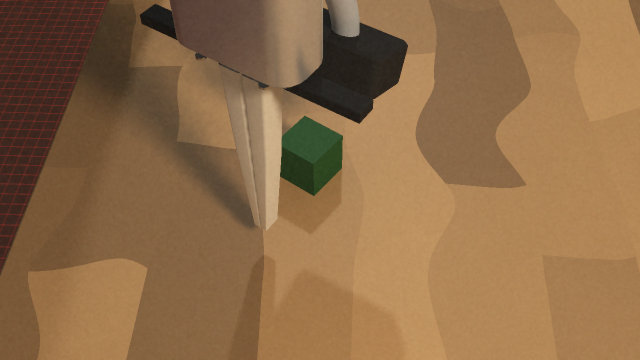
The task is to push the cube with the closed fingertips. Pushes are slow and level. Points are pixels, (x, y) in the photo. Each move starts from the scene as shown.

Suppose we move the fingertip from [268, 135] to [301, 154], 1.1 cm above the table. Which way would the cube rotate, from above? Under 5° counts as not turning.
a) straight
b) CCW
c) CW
a

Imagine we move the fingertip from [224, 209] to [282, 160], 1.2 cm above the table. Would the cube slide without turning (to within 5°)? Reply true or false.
false

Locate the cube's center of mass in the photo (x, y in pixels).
[309, 155]

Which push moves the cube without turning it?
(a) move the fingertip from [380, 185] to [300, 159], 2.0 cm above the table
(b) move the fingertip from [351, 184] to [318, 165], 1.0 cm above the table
(b)

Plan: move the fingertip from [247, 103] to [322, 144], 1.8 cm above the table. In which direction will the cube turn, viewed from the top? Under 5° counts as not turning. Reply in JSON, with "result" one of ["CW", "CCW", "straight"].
{"result": "CW"}

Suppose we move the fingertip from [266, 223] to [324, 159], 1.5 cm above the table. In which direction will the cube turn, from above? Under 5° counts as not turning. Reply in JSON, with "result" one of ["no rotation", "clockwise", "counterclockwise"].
{"result": "counterclockwise"}

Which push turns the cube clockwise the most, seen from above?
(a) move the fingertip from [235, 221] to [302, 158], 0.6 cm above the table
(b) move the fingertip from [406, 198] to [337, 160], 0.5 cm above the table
(a)

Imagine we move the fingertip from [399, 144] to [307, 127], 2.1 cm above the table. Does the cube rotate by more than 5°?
Yes

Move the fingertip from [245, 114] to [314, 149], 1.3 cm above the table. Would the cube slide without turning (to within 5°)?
No
